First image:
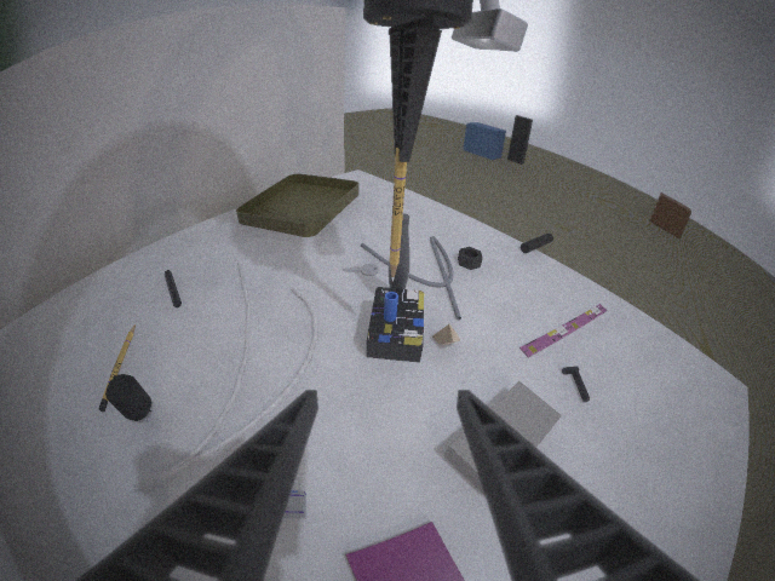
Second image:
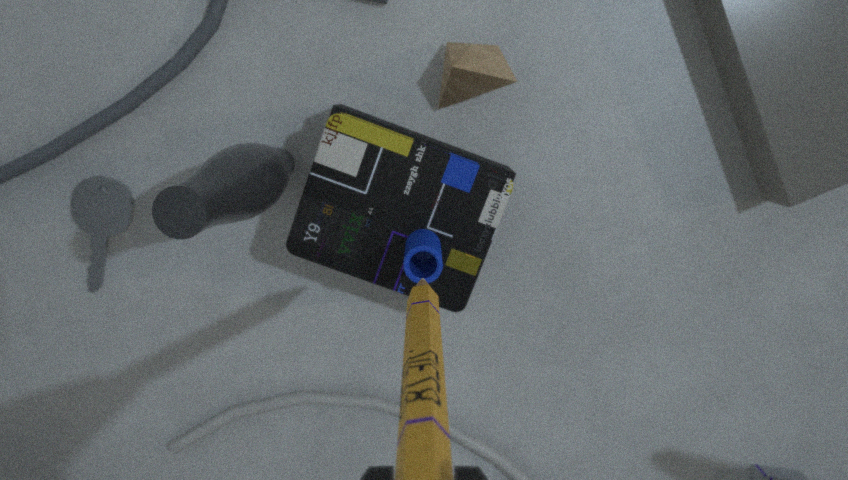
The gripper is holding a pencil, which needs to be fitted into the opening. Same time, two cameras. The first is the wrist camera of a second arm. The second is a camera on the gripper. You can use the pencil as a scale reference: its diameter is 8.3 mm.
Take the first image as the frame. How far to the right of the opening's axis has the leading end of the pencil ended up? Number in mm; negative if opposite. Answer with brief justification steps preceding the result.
Leading end at [392, 280], opening at [391, 295]
Gap along the axis ≈ 17.3 mm
Pushed straight in, it lands at [391, 295]
Its miss has a component of 0.1 px right
Scale that way ≈ 1.08 px/mm
Offset = 0.1 / 1.08 = 0.1 mm
=> +0.1
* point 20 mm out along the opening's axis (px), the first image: [392, 278]
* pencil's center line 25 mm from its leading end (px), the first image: [394, 257]
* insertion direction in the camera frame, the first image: [-0.05, 0.77, 0.64]
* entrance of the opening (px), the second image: [423, 265]
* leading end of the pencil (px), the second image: [422, 279]
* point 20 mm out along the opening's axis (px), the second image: [422, 282]
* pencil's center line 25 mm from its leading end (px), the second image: [422, 304]
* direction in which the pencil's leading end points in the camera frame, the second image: [0.00, -0.20, 0.98]
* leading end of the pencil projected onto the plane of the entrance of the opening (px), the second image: [422, 264]
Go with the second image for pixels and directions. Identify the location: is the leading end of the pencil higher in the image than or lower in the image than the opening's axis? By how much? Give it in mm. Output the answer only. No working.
higher, 0.2 mm
